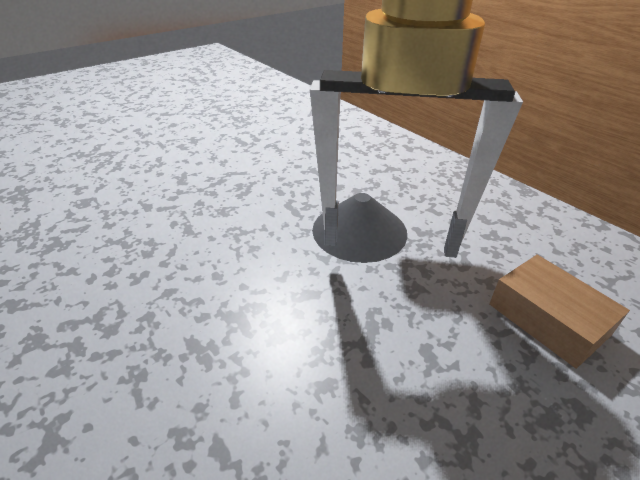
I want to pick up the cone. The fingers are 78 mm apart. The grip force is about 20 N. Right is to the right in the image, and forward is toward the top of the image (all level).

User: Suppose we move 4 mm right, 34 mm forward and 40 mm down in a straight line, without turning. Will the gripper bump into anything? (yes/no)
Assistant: yes
